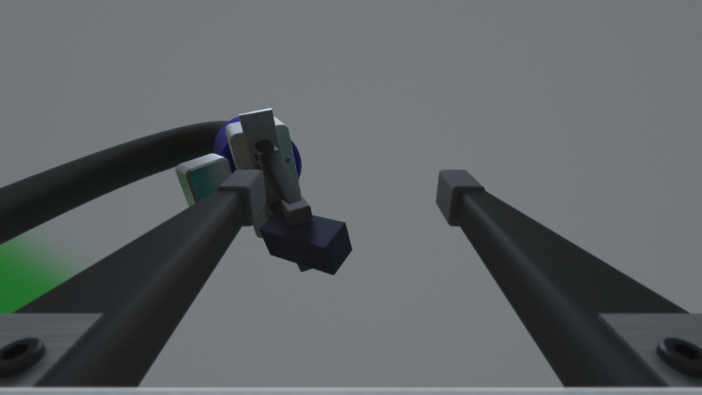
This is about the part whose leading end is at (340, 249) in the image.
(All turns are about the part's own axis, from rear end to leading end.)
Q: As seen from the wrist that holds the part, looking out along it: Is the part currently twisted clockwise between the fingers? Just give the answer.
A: yes
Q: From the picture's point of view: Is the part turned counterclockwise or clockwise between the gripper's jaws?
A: counterclockwise
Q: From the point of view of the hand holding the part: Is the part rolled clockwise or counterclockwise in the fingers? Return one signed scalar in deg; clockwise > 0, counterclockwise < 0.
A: 9
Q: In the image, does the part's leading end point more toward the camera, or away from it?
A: toward
